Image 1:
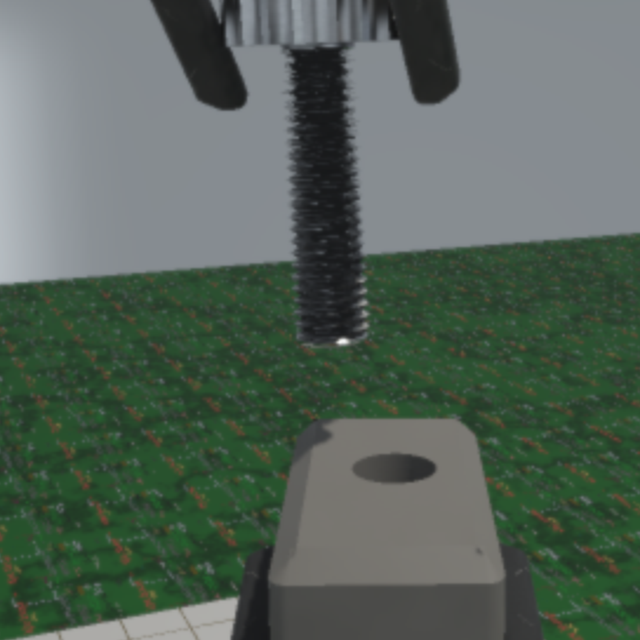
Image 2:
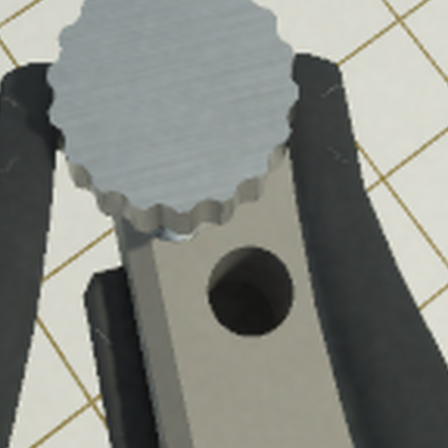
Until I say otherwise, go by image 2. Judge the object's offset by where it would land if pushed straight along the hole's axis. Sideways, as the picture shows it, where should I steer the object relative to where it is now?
Further right
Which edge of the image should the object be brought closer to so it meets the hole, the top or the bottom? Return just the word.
bottom
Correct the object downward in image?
Yes
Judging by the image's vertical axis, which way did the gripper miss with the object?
Up
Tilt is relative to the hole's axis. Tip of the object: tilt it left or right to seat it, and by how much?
Left by 3°
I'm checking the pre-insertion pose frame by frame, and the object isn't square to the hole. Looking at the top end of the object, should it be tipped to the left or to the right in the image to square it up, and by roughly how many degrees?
To the right, about 3°
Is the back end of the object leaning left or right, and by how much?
Left, 3°
